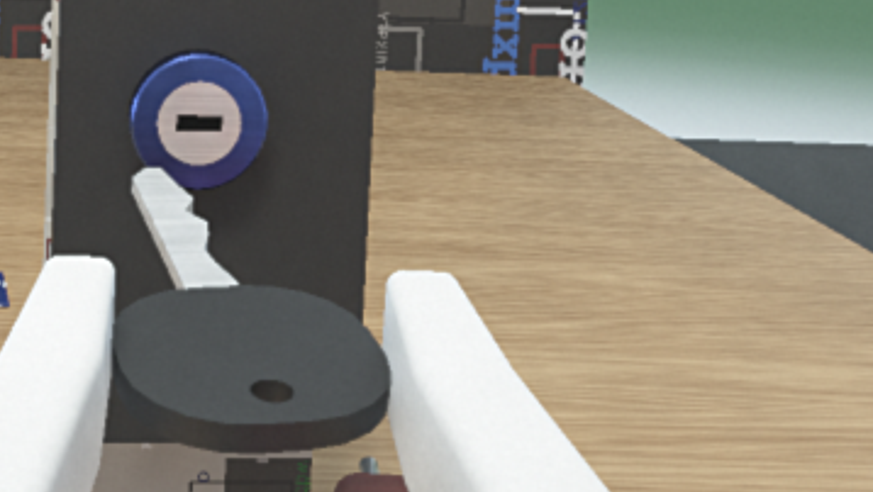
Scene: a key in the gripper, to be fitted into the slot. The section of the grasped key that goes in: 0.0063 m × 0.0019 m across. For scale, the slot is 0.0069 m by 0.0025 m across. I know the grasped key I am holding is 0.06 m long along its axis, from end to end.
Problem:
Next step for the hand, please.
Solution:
Swing the key's back end 8° to the left and 9° toward the top of the picture, pivoting on its tip. Shift the key 9 mm to the right and 1 mm toward the top of the picture. Then push it straight in.
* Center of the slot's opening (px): (199, 123)
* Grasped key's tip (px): (152, 174)
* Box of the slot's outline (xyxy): [175, 114, 222, 132]
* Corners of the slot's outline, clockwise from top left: (176, 114), (222, 115), (222, 132), (175, 131)
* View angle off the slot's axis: 13°
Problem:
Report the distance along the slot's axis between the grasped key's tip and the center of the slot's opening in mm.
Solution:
Hard to tell from nearly end-on: about 20 to 42 mm. A look from the side would settle it.
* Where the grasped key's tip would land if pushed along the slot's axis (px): (140, 129)
